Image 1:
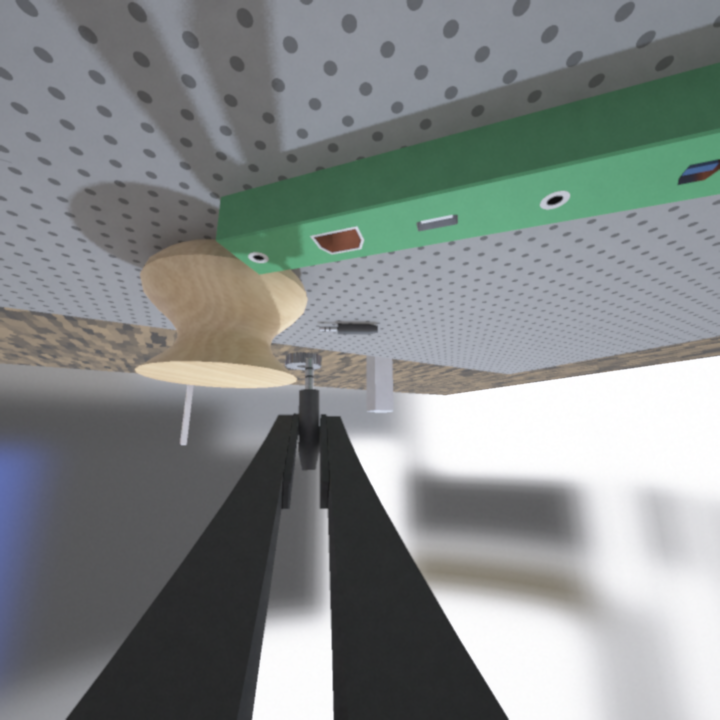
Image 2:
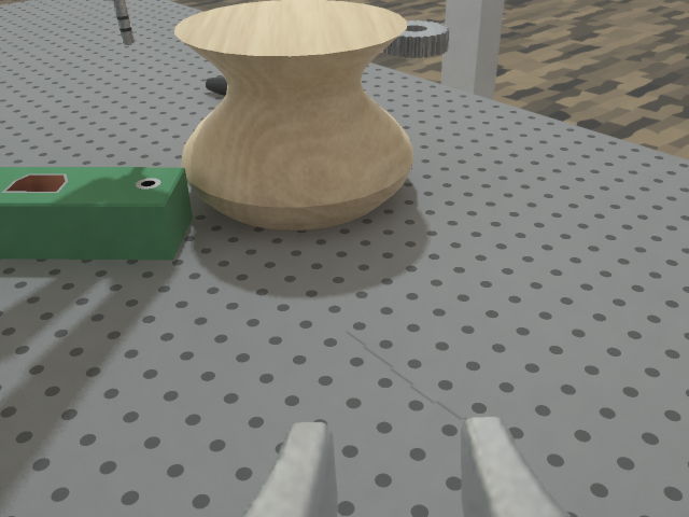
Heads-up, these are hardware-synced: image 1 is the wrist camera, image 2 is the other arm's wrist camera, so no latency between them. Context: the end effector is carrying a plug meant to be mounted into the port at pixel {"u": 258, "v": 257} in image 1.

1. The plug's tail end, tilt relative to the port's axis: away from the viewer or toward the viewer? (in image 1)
toward

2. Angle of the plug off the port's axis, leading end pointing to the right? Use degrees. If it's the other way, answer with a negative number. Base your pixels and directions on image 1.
-1

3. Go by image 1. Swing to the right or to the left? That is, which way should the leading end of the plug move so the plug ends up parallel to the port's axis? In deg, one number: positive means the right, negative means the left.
1

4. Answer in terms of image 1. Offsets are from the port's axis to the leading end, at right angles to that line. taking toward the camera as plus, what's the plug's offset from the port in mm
-20 mm

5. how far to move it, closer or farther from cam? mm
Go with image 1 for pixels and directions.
closer, 20 mm
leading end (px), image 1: (309, 358)
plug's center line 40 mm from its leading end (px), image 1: (309, 456)
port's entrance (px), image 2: (148, 183)
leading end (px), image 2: (129, 44)
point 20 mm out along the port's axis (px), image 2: (136, 119)
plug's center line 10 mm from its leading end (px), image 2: (121, 10)
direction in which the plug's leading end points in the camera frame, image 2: [0.06, 0.83, 0.56]
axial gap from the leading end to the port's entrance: 33 mm
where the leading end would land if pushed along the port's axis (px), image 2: (147, 145)
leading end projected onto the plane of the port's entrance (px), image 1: (311, 286)

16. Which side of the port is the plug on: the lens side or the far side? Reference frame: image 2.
the far side
